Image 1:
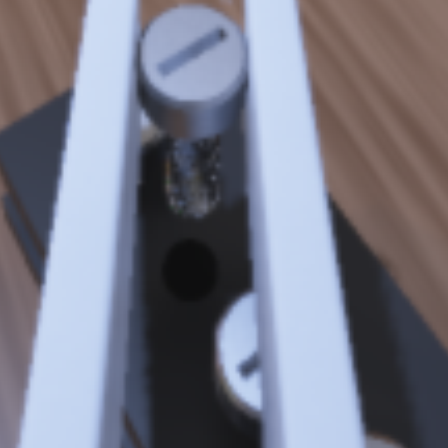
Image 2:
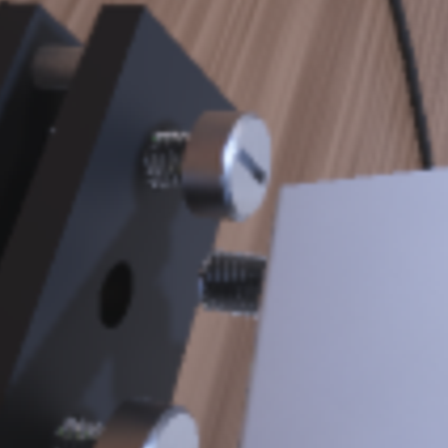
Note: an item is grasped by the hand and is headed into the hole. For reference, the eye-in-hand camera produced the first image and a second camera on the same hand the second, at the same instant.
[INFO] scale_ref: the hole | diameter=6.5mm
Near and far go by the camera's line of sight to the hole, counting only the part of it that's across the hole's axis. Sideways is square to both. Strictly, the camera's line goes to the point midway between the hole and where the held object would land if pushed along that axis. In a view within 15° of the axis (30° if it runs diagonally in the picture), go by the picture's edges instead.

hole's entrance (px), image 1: (190, 269)
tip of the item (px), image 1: (192, 191)
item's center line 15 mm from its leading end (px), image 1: (192, 115)
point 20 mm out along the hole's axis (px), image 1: (190, 175)
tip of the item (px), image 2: (210, 279)
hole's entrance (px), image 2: (116, 294)
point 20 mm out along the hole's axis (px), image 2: (288, 318)
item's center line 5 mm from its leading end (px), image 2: (252, 285)
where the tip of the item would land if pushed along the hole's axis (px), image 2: (136, 270)
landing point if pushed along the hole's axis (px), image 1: (192, 232)

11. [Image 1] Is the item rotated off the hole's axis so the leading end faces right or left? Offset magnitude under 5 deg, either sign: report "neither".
neither

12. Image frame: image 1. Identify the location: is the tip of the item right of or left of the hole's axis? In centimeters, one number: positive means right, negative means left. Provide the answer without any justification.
+0.03

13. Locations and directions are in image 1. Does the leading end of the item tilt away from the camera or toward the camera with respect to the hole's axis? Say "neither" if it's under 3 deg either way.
neither

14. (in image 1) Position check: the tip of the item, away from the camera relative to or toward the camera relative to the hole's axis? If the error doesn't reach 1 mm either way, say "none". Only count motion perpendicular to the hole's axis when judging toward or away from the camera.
away

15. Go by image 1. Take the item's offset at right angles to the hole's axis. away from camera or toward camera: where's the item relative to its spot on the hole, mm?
away from camera, 4.0 mm

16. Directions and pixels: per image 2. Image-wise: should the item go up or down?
Down
